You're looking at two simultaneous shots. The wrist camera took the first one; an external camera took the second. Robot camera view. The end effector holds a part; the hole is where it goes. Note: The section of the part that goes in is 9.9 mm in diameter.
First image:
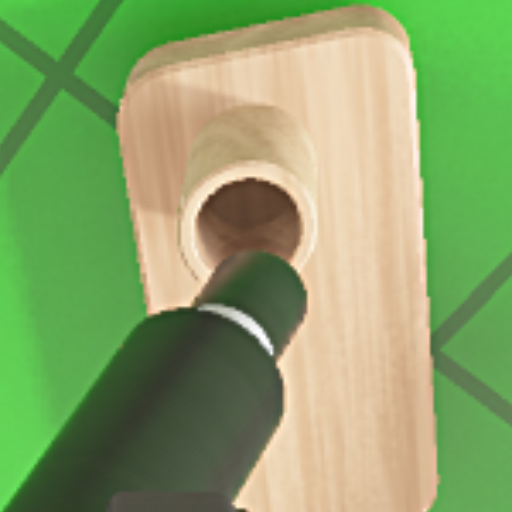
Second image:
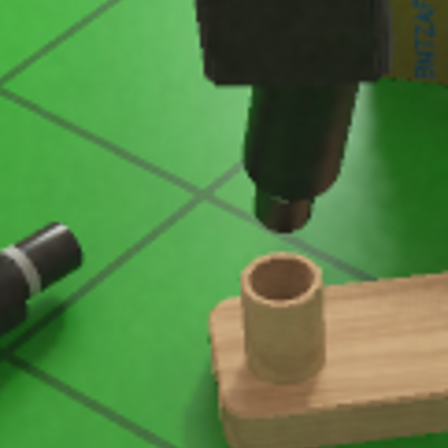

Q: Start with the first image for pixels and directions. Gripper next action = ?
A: Swing the part's rear end 18° to the right and 9° toward the viewer, pivoting on its tip. Move the part 1.6 mm to the left and 0.8 mm toward the viewer. Then guide it straight in.
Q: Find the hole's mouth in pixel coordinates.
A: [246, 232]
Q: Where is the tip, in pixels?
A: [259, 294]
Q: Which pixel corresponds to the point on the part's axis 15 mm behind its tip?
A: [203, 381]
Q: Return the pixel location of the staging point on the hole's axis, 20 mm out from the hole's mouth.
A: [241, 312]
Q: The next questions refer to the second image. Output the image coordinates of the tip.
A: [282, 209]
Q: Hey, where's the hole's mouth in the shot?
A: [281, 278]
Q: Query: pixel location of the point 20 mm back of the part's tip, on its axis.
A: [294, 143]
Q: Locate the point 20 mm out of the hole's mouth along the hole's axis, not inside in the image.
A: [275, 187]
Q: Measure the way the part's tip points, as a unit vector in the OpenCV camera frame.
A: [-0.15, 0.39, 0.91]
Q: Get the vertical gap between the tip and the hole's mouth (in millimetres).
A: 14.0
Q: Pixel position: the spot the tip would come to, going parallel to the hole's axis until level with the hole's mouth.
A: [286, 272]
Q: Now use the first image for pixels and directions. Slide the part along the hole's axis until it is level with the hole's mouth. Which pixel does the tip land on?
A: [262, 239]
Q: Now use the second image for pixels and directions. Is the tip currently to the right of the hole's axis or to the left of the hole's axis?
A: Right
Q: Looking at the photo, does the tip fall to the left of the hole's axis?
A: No
